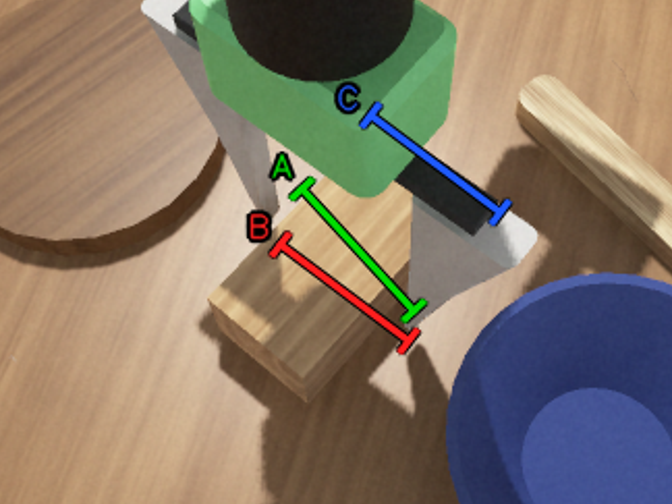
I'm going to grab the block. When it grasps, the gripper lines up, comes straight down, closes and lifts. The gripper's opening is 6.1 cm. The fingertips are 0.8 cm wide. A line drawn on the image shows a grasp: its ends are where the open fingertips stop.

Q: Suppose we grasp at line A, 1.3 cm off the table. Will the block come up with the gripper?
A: Yes.
